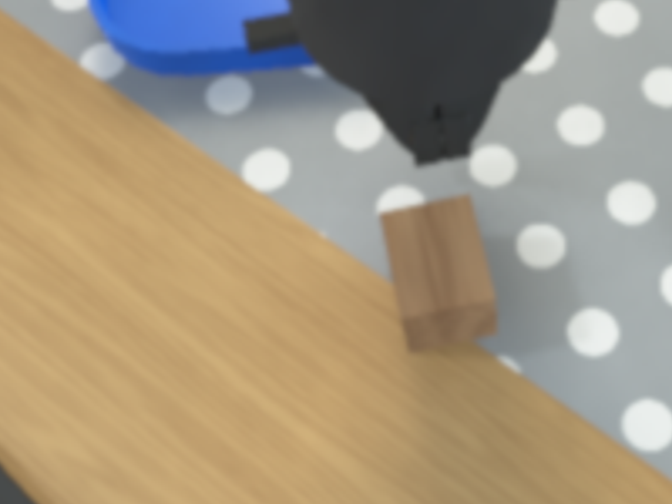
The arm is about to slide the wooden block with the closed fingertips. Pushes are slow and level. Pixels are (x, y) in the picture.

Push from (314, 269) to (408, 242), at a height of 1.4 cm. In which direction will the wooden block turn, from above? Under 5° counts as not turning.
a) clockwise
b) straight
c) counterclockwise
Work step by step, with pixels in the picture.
In the picture, it goes mostly right.
The center of mass is at (439, 274).
The push's line passes above the center of mass.
Pushing right, above the center of mass, turns it clockwise.
Answer: a
